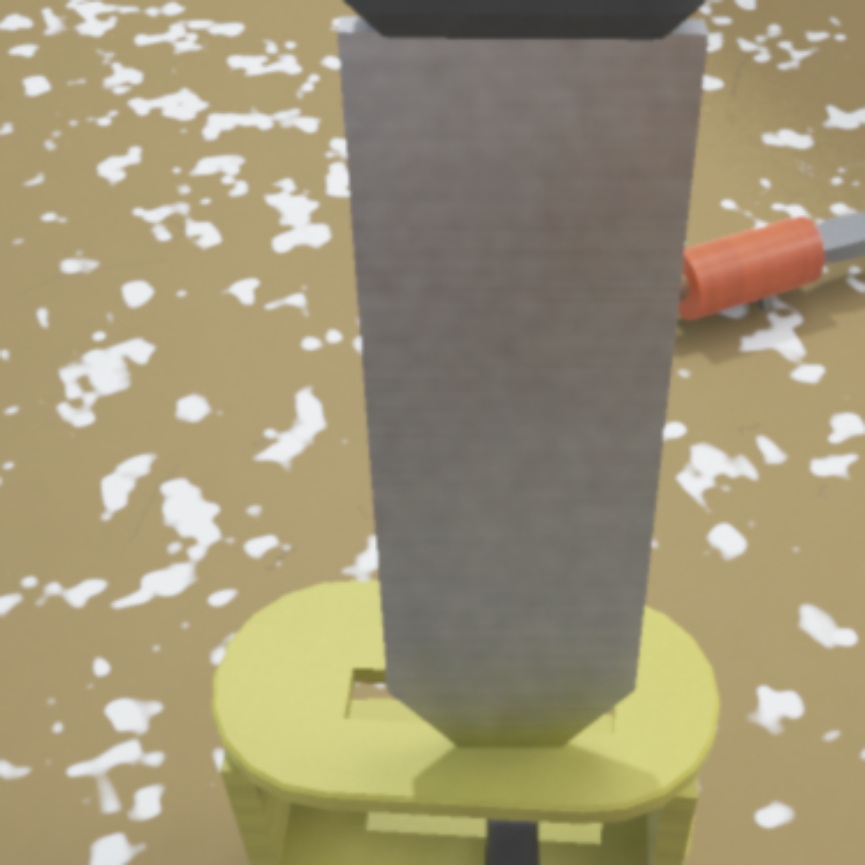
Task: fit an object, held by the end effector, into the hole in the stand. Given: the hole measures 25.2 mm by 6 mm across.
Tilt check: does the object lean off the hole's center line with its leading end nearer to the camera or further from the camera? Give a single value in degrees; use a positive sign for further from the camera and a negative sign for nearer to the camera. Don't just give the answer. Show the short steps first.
Leading end at (510, 743)
50 mm back along its center line: (519, 227)
If it were straight, that would be at (512, 292)
The difference has a component of 72.1 px further from the camera
At about 9.66 px/mm, that's 72.1 / 9.66 = 7.5 mm
Its back end leans asin(7.5 / 50) = 9° that way, so its leading end points nearer to the camera
So: -9
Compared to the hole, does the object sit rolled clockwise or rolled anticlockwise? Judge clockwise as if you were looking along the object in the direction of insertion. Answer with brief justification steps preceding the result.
Across its leading end, its midline runs from (459, 743) to (561, 742)
Matched to the hole, that would run from (459, 740) to (561, 746)
So it's rolled about 5° anticlockwise
So: Anticlockwise
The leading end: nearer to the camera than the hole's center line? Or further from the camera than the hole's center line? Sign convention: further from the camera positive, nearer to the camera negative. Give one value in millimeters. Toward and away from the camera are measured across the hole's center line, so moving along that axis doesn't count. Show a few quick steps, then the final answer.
Leading end at (510, 743), hole at (481, 699)
Gap along the axis ≈ 0.3 mm
Pushed straight in, it lands at (510, 745)
Its miss has a component of 45.5 px nearer to the camera
Scale that way ≈ 8.87 px/mm
Offset = 45.5 / 8.87 = 5.1 mm
So: -5.1
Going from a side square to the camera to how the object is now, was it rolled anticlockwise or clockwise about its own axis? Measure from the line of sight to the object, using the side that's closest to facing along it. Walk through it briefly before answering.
Across its leading end, its midline runs from (459, 743) to (561, 742)
Square to the camera, that would run from (459, 742) to (561, 744)
So it's rolled about 2° anticlockwise
So: Anticlockwise
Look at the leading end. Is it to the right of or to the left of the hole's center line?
Right
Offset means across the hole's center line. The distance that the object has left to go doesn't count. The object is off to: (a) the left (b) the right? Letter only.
b
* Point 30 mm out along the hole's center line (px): (475, 470)
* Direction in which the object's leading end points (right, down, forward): [-0.01, 0.72, 0.69]
